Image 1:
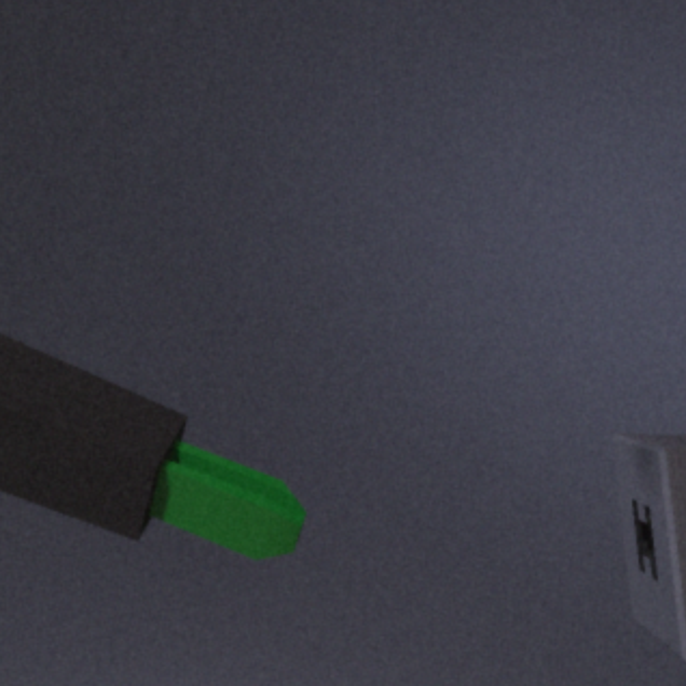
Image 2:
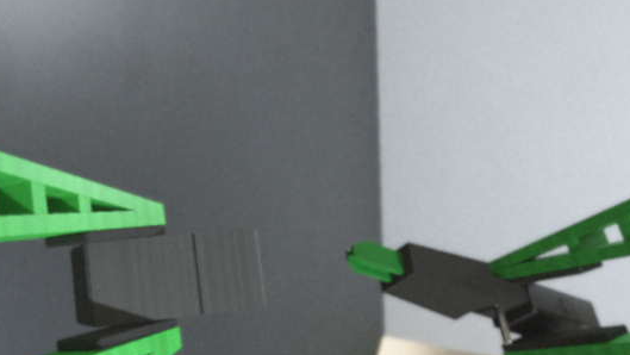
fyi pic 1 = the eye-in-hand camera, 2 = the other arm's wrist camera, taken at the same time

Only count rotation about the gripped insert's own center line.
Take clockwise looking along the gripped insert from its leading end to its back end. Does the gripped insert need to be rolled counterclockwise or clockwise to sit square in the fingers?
clockwise

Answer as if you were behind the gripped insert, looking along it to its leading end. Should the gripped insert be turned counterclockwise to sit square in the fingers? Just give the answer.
yes

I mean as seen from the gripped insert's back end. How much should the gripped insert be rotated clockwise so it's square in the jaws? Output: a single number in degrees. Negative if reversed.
-17
